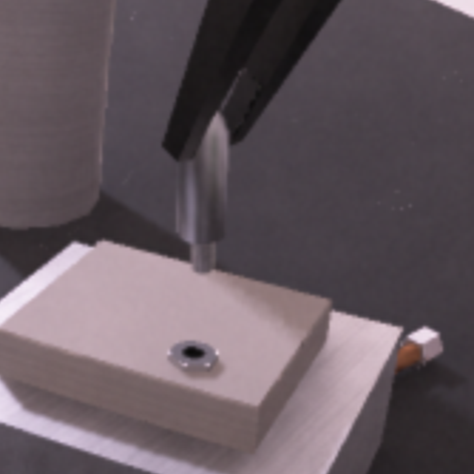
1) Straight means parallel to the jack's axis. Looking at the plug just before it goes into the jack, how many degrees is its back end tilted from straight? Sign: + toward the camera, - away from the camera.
+6°

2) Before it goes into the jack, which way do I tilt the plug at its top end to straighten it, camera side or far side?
Far side

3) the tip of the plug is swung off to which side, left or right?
right

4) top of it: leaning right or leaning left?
left

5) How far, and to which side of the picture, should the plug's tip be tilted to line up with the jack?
5° to the left

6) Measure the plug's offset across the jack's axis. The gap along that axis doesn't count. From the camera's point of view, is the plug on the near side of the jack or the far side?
The far side.

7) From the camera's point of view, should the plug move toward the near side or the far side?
Toward the near side.
